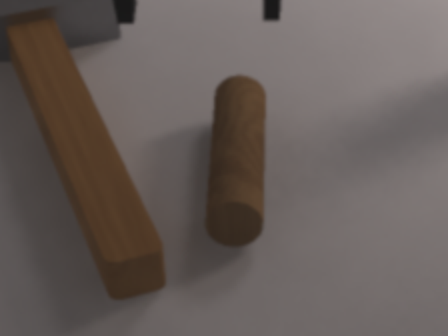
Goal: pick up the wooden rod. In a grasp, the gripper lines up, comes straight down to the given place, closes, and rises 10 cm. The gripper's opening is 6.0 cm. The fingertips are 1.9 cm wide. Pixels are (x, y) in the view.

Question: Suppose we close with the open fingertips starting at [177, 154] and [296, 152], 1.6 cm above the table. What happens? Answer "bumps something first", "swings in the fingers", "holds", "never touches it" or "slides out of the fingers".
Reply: holds
